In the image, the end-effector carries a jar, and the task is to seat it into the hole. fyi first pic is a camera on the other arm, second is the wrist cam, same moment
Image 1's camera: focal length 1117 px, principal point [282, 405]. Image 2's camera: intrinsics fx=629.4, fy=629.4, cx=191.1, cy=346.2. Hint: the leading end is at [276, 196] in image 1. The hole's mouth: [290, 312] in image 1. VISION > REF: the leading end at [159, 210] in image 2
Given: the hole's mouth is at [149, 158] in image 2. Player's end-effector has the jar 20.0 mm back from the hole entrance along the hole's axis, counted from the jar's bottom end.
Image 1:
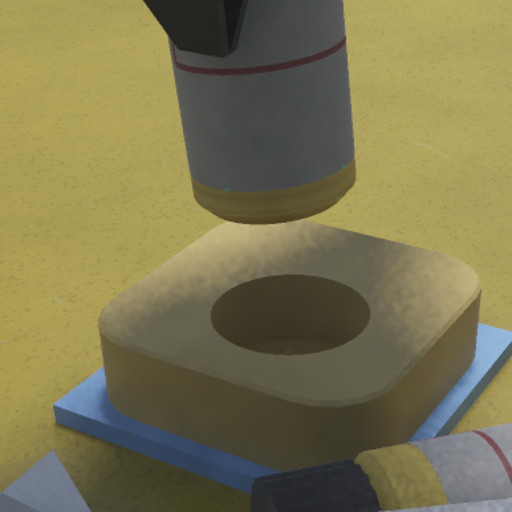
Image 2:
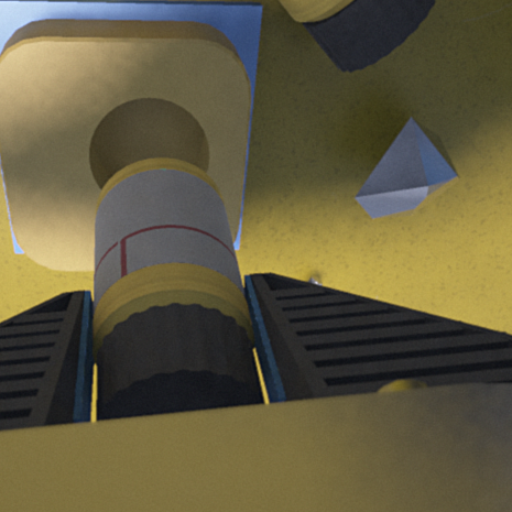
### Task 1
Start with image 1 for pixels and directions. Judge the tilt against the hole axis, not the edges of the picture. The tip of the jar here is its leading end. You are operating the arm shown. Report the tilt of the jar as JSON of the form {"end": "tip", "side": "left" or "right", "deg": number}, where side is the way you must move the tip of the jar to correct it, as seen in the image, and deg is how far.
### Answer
{"end": "tip", "side": "left", "deg": 5}
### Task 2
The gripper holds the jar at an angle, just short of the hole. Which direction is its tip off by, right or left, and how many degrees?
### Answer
Right, 5 degrees
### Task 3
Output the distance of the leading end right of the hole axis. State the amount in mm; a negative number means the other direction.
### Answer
-2
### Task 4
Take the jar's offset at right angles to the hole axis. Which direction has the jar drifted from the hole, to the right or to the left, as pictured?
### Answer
It has drifted to the left.
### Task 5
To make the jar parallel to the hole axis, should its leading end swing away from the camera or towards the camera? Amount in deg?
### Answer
away, 2°
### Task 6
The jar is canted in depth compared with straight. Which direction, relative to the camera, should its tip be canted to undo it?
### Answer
Away from the camera
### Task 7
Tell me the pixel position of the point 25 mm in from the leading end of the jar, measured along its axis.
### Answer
[255, 25]
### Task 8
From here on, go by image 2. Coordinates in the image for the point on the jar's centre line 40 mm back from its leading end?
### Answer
[176, 367]
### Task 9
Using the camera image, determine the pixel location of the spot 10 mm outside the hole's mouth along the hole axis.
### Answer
[151, 180]
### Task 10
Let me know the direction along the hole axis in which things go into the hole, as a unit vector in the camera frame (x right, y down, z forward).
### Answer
[-0.09, -0.65, 0.76]
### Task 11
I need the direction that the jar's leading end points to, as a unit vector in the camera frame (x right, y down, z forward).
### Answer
[-0.09, -0.72, 0.69]
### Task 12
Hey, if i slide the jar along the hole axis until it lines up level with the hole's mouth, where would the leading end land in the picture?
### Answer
[155, 165]
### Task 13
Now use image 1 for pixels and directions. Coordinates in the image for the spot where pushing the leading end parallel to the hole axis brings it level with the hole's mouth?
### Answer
[279, 313]
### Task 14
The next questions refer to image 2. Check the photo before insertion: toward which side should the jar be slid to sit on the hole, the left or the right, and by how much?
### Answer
The left, 1 mm
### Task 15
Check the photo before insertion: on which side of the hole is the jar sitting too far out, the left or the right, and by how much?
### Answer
The right, 1 mm
